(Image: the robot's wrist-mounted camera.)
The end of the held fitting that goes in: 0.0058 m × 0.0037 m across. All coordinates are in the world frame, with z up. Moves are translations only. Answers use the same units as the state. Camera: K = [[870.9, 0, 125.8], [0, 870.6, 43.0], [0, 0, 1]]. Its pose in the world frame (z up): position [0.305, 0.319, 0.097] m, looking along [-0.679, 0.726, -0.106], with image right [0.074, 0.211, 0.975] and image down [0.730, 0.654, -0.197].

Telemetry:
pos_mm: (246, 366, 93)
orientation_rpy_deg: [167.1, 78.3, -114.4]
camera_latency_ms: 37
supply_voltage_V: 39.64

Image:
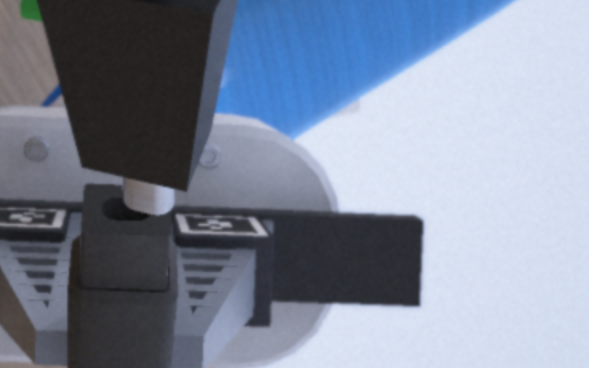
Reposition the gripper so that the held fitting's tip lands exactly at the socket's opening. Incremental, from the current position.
(-2, 4, -3)
